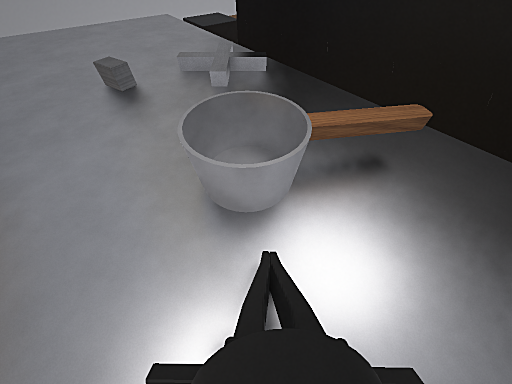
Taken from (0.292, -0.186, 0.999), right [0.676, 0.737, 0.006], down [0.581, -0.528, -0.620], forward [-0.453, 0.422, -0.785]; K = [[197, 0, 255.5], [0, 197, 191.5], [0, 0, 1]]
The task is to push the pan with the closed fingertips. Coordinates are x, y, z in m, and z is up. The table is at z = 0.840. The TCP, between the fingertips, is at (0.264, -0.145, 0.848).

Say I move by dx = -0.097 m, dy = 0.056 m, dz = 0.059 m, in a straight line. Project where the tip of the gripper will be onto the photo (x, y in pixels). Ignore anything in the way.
(239, 112)

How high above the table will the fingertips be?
0.068 m

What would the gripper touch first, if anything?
The pan

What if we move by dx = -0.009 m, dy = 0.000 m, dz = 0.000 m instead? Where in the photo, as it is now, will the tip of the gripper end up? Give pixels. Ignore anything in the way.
(260, 255)
